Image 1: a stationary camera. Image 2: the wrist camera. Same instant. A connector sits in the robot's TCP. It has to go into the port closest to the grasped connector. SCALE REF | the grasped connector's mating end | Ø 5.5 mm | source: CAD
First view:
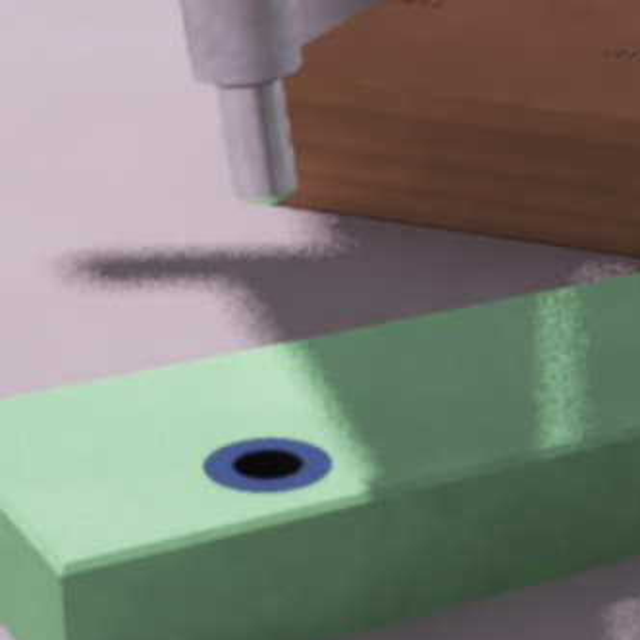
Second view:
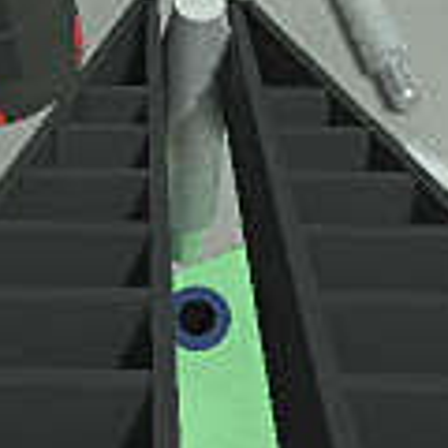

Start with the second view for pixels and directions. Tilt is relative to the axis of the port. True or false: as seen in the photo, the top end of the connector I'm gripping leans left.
False

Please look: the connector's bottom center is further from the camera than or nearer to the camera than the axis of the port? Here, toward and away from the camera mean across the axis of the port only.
nearer

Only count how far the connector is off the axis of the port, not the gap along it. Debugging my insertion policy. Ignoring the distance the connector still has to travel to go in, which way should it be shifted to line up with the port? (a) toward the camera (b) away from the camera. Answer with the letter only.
b
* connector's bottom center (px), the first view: (266, 197)
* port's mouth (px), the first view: (267, 464)
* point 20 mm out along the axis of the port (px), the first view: (261, 247)
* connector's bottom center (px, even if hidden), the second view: (182, 250)
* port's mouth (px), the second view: (196, 317)
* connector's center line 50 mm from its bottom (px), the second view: (199, 6)
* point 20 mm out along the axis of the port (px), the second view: (187, 240)
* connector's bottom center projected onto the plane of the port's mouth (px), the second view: (192, 340)
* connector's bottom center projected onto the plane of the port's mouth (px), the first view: (273, 446)

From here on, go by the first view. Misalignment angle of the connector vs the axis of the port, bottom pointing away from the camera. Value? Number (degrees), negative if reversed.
-1
